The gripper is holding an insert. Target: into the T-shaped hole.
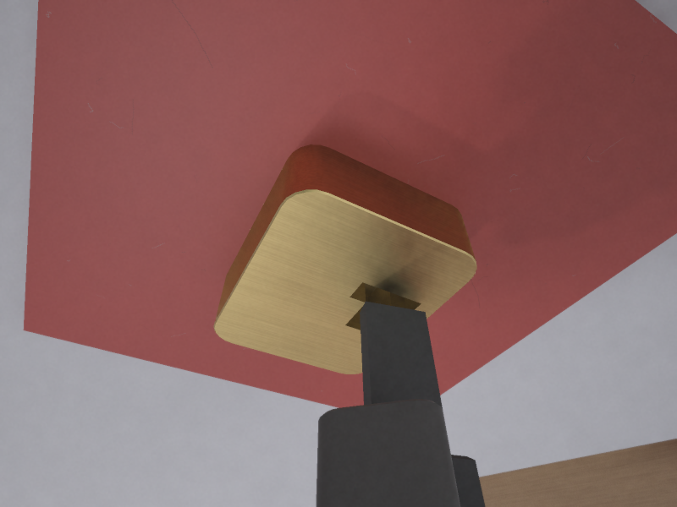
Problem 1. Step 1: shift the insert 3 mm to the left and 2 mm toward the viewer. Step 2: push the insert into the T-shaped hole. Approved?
Not yet. Twist the insert 13° clockwise, as seen from its back end. Then make that move, and push it straight in.
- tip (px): (385, 324)
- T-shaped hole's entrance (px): (374, 312)
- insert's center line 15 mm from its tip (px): (389, 374)
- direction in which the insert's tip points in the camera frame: [0.00, -0.70, 0.71]
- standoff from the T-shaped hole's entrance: 3 mm
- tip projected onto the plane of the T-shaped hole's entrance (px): (384, 315)
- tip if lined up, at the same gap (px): (375, 321)
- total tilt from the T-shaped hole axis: 0°
